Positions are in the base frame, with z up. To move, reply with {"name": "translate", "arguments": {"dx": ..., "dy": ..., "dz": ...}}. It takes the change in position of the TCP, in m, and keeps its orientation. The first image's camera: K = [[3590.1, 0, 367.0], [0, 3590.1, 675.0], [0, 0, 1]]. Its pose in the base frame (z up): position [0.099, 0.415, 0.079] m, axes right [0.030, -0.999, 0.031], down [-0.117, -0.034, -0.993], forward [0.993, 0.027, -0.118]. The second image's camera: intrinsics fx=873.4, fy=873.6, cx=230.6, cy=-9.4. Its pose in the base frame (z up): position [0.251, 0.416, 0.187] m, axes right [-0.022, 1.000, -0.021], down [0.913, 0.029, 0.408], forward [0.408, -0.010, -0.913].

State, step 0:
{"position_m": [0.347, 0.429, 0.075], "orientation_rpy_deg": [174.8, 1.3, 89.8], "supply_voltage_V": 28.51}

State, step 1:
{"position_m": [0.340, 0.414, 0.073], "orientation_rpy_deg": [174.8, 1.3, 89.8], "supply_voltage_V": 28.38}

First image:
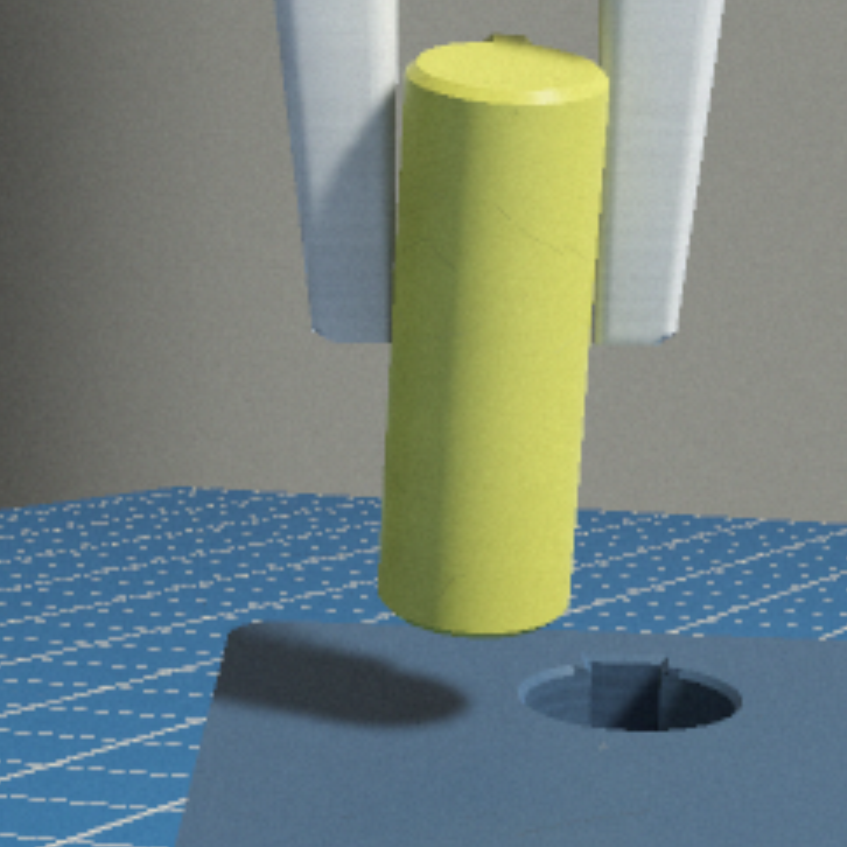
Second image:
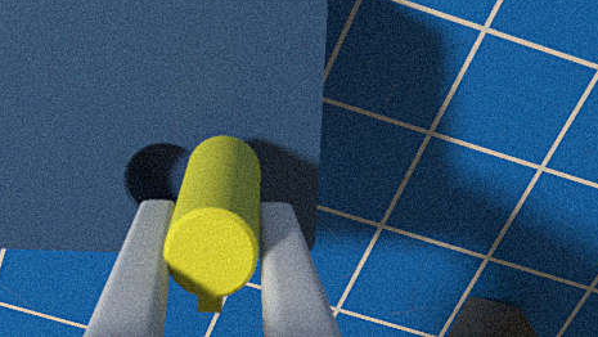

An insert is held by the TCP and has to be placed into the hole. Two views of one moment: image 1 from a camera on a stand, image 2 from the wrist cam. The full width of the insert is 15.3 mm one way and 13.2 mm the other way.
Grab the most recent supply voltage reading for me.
28.38 V

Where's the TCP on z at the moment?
0.073 m

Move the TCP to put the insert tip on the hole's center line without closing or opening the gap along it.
{"name": "translate", "arguments": {"dx": 0.006, "dy": -0.011, "dz": 0.001}}

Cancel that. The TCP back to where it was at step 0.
{"name": "translate", "arguments": {"dx": 0.007, "dy": 0.015, "dz": 0.002}}

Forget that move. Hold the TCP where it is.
{"name": "translate", "arguments": {"dx": 0.000, "dy": 0.000, "dz": 0.000}}
